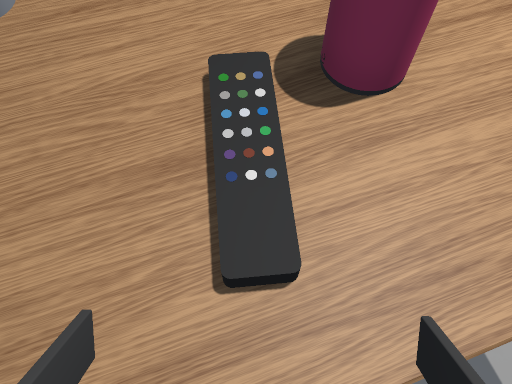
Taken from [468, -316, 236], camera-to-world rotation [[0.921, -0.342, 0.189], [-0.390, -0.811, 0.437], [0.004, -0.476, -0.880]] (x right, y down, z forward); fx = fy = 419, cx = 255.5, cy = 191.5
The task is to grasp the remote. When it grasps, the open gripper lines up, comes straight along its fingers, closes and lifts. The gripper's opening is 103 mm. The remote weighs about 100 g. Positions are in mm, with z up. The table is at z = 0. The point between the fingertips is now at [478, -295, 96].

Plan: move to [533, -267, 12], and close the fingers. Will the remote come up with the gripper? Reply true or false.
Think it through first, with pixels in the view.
Open fingertips: [234, 270] and [422, 274]
Their height above the table: 12 mm
Way in: a finger hits the remote at [231, 278].
Answer: false

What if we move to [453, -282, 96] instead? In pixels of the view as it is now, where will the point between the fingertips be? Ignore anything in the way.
[170, 330]

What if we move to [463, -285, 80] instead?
[206, 336]

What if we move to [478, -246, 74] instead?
[210, 233]

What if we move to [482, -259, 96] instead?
[227, 234]

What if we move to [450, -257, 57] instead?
[161, 293]

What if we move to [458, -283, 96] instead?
[185, 326]

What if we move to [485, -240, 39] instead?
[226, 245]
